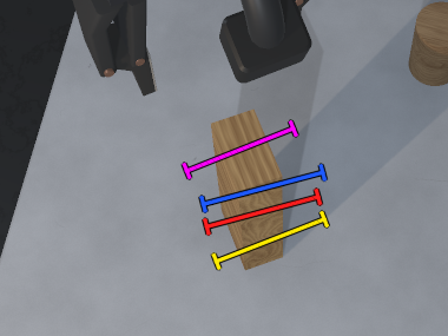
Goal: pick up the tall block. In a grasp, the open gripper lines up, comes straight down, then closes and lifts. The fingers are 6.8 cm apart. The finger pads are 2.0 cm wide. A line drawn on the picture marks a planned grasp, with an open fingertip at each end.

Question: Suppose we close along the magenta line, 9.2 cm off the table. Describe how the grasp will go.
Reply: It's held firmly, and lifts cleanly.
